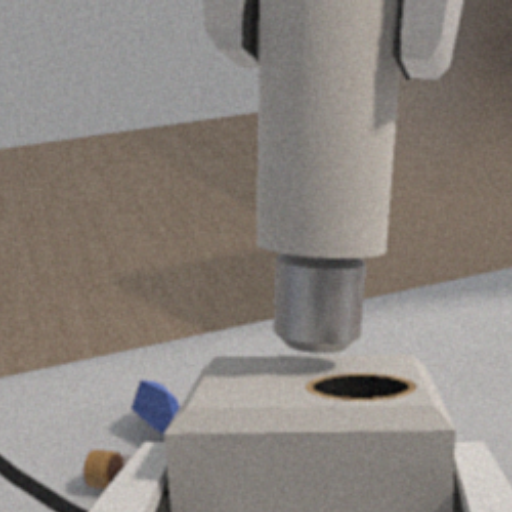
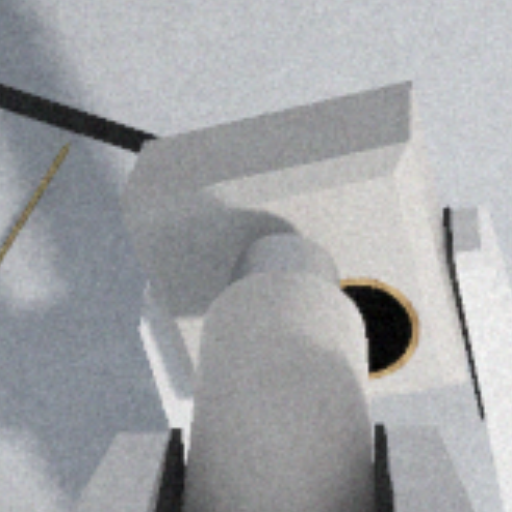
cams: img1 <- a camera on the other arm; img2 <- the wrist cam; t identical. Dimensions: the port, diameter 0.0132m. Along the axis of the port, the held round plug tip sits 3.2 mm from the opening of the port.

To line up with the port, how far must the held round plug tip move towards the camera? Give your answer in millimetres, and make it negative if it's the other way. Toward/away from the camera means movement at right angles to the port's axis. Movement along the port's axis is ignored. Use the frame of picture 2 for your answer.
-8.7
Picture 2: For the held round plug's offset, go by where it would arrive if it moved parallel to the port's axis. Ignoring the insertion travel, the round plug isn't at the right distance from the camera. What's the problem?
It's too close to the camera.
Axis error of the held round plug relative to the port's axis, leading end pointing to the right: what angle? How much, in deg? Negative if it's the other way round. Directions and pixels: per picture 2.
-4
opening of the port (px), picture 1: (361, 386)
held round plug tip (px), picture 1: (316, 345)
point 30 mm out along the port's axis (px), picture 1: (361, 146)
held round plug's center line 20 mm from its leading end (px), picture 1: (323, 201)
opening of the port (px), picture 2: (359, 330)
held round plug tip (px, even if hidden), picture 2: (285, 272)
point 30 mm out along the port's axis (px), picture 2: (347, 481)
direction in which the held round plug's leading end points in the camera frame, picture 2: [-0.01, -0.66, 0.75]
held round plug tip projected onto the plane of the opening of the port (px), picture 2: (287, 259)
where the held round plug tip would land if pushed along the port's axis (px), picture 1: (317, 366)
